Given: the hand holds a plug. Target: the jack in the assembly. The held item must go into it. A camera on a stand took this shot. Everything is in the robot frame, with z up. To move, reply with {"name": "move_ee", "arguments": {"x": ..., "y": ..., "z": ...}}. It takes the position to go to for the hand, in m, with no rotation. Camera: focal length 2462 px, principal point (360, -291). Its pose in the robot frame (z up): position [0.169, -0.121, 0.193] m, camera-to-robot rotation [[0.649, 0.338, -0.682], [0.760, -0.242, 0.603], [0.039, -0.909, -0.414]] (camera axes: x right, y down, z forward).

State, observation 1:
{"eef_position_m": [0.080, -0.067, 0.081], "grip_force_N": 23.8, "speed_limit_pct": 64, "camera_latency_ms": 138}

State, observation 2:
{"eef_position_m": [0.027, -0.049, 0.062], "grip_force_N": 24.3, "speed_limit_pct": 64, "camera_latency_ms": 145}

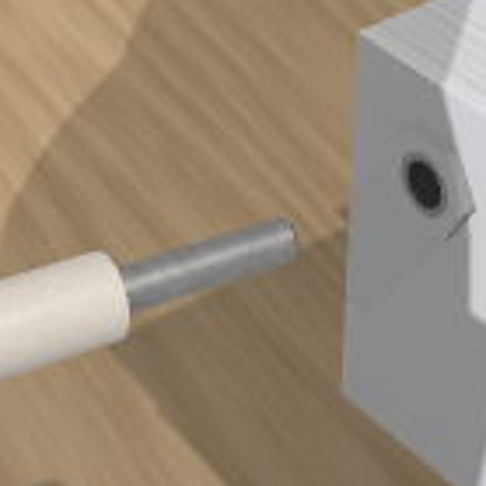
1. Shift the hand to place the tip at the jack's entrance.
{"name": "move_ee", "arguments": {"x": 0.028, "y": -0.034, "z": 0.062}}
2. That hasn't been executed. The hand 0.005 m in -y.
{"name": "move_ee", "arguments": {"x": 0.027, "y": -0.054, "z": 0.062}}
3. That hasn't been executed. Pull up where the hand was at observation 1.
[0.080, -0.067, 0.081]
